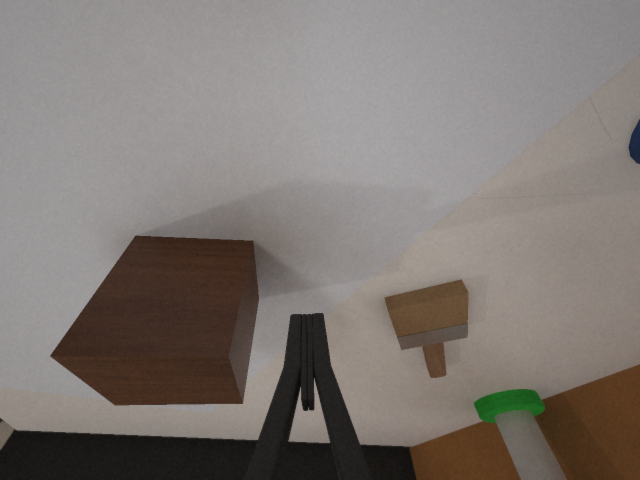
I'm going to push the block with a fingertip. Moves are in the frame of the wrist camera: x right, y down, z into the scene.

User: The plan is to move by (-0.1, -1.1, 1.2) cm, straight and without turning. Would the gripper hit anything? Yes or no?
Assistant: No

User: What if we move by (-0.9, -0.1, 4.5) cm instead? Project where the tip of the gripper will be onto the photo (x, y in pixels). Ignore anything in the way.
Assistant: (296, 299)

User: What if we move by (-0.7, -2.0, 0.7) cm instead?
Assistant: (294, 280)

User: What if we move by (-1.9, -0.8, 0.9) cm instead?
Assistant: (273, 301)

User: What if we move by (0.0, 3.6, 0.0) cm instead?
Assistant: (307, 390)
